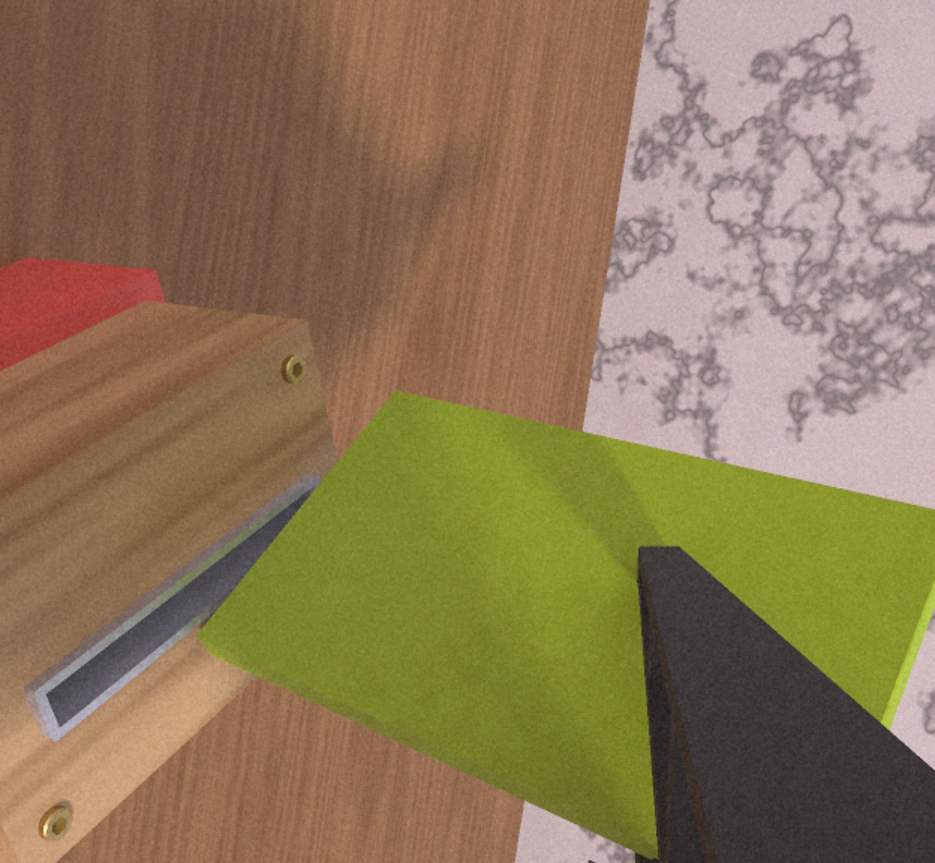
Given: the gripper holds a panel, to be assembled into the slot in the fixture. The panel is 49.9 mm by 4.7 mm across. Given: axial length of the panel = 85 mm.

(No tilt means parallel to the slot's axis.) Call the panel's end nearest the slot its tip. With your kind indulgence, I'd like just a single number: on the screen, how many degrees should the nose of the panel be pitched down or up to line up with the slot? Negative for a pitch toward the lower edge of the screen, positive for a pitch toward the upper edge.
-3.1°
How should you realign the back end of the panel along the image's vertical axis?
Tilt it up
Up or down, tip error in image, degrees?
Up 3.1°
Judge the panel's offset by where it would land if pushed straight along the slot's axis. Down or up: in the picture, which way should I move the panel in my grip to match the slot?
down
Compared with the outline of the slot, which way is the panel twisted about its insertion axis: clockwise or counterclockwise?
It's twisted counterclockwise.
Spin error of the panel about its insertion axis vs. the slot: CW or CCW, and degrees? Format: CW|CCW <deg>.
CCW 18.0
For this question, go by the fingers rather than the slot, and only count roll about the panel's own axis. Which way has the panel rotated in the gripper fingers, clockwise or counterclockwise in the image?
Counterclockwise
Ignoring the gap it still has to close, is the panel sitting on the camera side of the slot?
No
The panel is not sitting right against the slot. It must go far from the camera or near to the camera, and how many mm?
Near to the camera, by 15 mm.
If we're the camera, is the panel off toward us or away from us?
away from us
